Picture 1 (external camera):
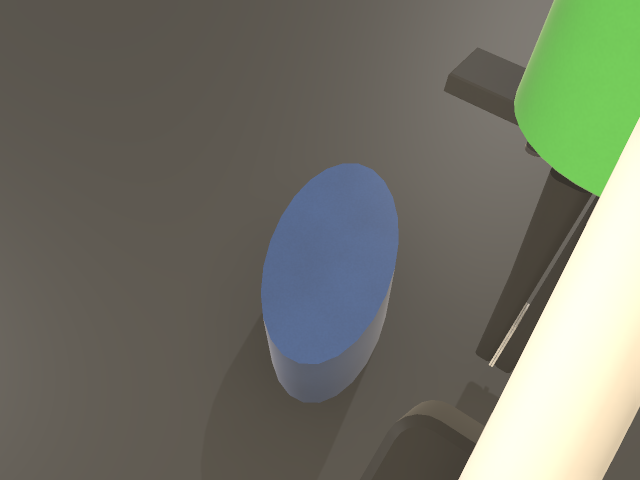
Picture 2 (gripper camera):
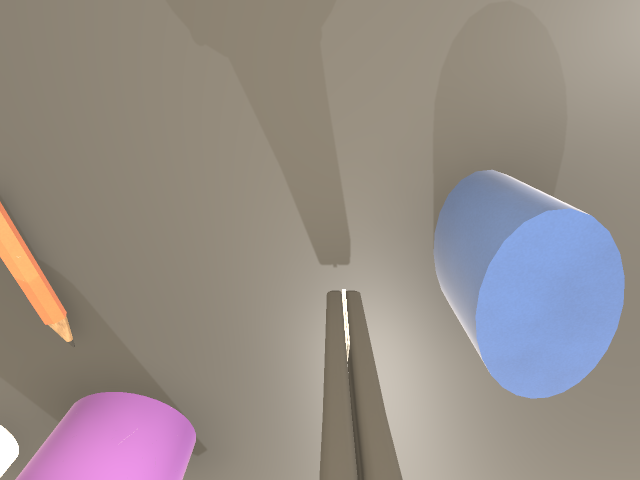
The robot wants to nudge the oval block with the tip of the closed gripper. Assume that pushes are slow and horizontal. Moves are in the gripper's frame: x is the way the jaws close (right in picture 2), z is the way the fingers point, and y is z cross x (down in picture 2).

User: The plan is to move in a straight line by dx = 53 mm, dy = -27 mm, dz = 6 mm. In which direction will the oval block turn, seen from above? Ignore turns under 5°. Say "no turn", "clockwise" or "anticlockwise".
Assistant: clockwise

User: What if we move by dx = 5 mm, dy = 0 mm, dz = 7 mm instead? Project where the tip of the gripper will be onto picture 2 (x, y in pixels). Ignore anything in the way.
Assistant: [351, 286]

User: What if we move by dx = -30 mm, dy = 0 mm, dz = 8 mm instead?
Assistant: [275, 284]

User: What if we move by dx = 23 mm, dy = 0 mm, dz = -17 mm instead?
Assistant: [404, 331]
